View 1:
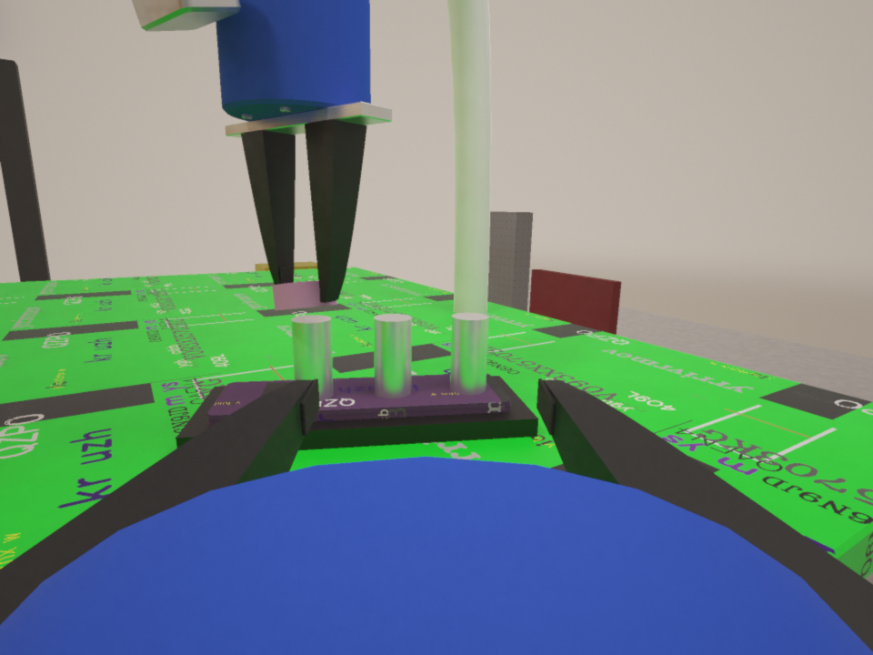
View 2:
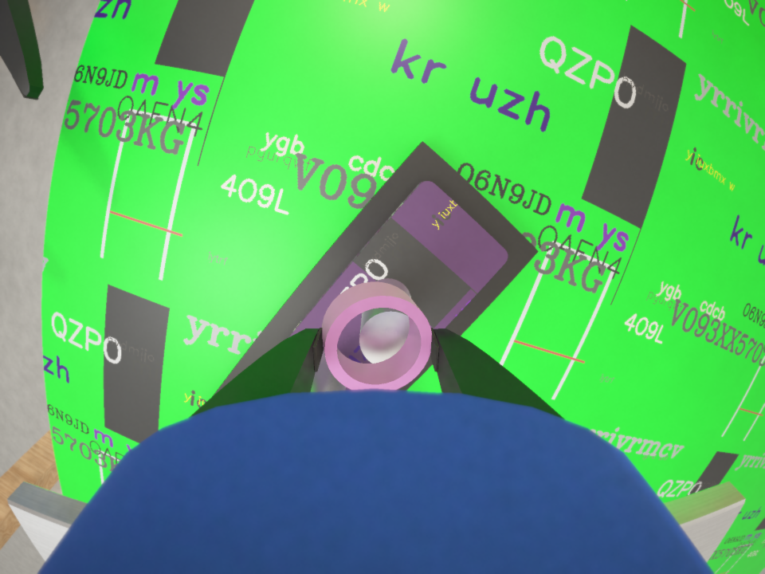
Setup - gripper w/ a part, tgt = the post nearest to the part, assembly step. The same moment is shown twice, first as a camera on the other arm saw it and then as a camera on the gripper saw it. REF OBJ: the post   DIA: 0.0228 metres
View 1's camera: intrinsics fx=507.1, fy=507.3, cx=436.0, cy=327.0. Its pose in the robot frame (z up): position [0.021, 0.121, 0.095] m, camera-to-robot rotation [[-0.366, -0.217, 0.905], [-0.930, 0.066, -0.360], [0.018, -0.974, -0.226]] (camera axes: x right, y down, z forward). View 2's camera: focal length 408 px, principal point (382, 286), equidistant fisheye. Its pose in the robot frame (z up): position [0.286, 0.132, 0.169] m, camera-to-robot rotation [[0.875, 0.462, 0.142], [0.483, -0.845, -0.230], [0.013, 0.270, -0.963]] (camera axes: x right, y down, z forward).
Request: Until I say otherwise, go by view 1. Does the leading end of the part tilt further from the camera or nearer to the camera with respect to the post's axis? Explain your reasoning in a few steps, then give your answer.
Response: If it were straight, the part would be seen about 79° from end-on
It's seen about 90° from end-on
Its tail end leans 90 - 79 = 11° further from the camera, so its leading end points nearer to the camera
Final answer: Nearer

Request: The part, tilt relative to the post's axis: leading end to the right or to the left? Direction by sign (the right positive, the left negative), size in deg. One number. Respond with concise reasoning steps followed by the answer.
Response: Leading end at (306, 308)
10 mm back along its center line: (304, 290)
If it were straight, that would be at (305, 290)
The difference has a component of 1.4 px to the left
At about 1.84 px/mm, that's 1.4 / 1.84 = 0.8 mm
Its tail end leans asin(0.8 / 10) = 5° that way, so its leading end points to the right
Final answer: 5

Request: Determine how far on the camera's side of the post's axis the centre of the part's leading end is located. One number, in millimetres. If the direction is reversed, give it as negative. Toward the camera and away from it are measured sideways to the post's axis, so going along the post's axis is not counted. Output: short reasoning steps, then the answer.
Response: View 1: leading end at (306, 308), post at (311, 319)
View 2: leading end at (371, 329), post at (390, 340)
Let g be the gap along the axis, d the offset away from view 1's camera, and s the offset to the right in view 1
s ≈ -2.4 mm
In view 1 it looks 6.2 mm out along the axis: 0.98 g + 0.21 d = 6.2
In view 2 it looks -6.1 mm across the axis (right is positive): 0.76 d - 0.65 s = -6.1
Solving: g = 8.5 mm, d = -10.1 mm
Final answer: 10.1
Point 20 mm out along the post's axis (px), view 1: (310, 285)
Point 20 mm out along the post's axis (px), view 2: (392, 365)
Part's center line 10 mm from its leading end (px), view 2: (377, 342)
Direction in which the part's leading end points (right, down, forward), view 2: [-0.20, -0.31, 0.93]
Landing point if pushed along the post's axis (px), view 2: (371, 320)
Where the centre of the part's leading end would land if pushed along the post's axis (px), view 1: (307, 322)

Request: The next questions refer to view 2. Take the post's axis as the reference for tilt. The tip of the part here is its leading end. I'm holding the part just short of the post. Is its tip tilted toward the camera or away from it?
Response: Toward the camera.

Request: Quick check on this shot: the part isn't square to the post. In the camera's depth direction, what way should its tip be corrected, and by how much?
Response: Away from the camera, 3°
